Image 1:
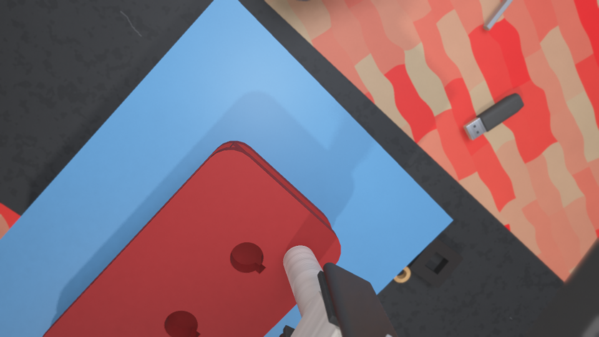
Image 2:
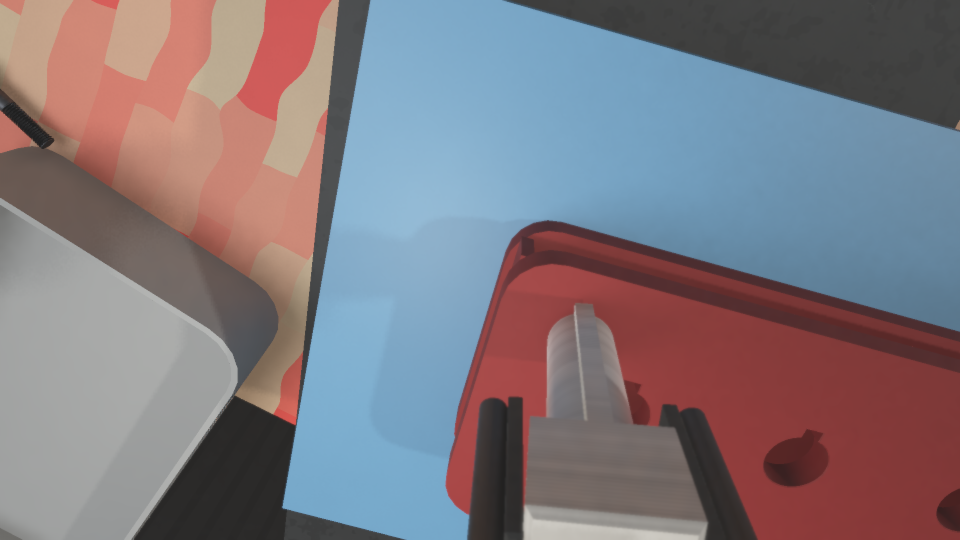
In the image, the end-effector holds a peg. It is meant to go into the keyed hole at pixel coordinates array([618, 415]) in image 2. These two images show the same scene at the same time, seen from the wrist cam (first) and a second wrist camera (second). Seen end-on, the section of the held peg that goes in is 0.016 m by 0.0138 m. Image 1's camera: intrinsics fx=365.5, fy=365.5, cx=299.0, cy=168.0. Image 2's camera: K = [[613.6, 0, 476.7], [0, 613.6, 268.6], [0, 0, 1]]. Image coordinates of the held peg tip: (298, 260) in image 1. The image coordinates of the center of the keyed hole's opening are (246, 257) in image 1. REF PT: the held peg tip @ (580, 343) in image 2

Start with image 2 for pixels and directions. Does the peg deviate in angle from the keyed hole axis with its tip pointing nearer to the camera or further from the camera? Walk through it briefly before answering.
If it were straight, the peg would be seen about 31° from end-on
It's seen about 25° from end-on
Its rear end leans 31 - 25 = 6° nearer to the camera, so its tip points further from the camera
Answer: further
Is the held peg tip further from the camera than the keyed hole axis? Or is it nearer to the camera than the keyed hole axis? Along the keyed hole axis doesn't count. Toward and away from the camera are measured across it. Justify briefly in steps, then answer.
Image 2: tip at (580, 343), keyed hole at (618, 415)
Image 1: tip at (298, 260), keyed hole at (246, 257)
Let g be the gap along the axis, d the offset away from image 2's camera, and s the offset to the right in image 2
s ≈ -5.1 mm
In image 2 it looks -15.6 mm out along the axis: 0.61 g + 0.79 d + 0.02 s = -15.6
In image 1 it looks 22.2 mm across the axis (right is positive): -0.98 d - 0.18 s = 22.2
Solving: g = 2.7 mm, d = -21.7 mm
Answer: nearer
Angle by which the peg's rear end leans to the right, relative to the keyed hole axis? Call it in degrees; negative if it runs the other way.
-1
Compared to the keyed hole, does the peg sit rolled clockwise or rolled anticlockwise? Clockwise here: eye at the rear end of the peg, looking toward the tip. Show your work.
Across its tip, its midline runs from (547, 341) to (613, 346)
Matched to the keyed hole, that would run from (549, 334) to (611, 353)
So it's rolled about 14° anticlockwise
Answer: anticlockwise
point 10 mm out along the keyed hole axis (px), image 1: (246, 269)
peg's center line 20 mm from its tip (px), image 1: (309, 284)
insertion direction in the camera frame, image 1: [-0.11, -0.21, 0.97]
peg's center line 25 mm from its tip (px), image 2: (587, 406)
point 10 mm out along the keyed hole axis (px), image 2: (624, 445)
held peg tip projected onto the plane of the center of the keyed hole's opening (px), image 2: (579, 337)
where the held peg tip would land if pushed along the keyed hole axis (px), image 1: (298, 257)
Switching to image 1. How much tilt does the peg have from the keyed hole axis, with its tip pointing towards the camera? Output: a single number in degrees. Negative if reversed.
1
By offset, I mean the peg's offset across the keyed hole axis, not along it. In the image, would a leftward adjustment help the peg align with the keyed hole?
Yes
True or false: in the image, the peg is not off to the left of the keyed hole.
True
